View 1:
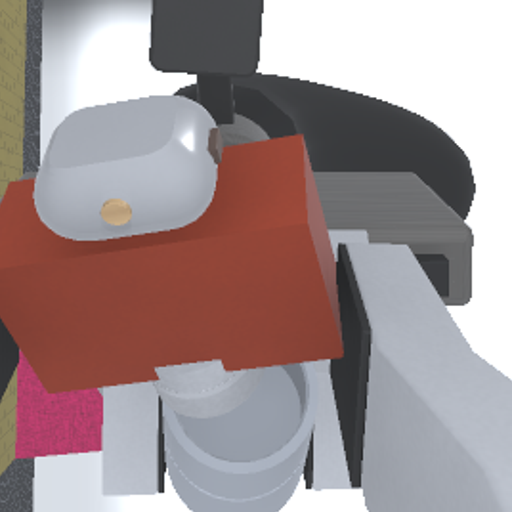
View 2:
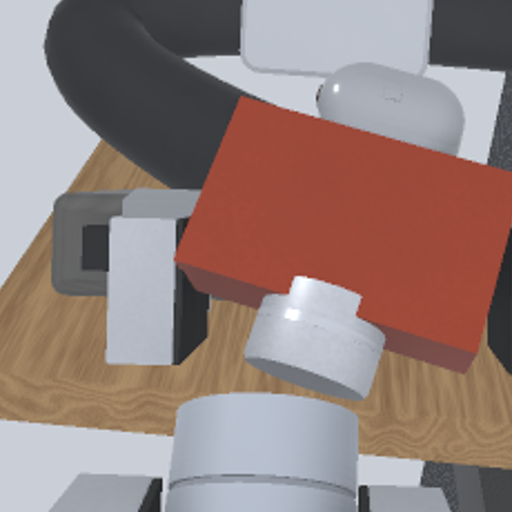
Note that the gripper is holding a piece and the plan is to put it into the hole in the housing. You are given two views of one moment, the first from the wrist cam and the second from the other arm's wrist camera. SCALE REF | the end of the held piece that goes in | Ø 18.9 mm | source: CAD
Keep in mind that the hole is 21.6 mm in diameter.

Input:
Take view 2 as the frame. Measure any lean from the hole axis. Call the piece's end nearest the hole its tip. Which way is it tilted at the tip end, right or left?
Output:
left
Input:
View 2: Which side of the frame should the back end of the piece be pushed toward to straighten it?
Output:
Left
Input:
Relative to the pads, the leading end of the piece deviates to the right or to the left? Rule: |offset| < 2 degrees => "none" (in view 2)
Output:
Left
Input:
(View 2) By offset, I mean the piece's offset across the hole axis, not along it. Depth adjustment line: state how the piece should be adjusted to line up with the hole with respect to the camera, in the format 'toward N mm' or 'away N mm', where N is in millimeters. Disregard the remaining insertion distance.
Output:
away 1.6 mm
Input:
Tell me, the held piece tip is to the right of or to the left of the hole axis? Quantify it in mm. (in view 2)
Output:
Right, 4.6 mm
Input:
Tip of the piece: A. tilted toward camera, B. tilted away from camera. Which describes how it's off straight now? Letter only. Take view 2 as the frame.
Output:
B
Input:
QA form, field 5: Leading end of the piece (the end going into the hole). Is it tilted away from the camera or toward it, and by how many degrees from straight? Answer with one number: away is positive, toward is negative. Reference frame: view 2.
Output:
9°
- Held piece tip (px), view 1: [212, 361]
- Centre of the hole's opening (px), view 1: [240, 385]
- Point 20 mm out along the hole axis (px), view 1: [245, 321]
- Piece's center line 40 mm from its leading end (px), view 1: [136, 181]
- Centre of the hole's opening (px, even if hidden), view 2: [268, 417]
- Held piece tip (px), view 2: [304, 379]
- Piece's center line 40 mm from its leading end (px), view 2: [385, 137]
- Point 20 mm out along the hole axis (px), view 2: [279, 286]
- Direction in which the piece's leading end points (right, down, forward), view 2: [-0.30, 0.88, -0.36]
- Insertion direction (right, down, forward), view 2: [-0.03, 0.87, -0.49]
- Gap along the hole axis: 5.3 mm
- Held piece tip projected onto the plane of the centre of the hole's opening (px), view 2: [301, 416]
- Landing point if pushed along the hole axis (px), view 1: [211, 377]
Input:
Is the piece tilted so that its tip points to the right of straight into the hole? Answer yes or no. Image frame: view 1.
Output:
yes
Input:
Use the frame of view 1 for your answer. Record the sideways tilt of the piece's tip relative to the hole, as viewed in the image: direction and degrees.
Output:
Right, 16°
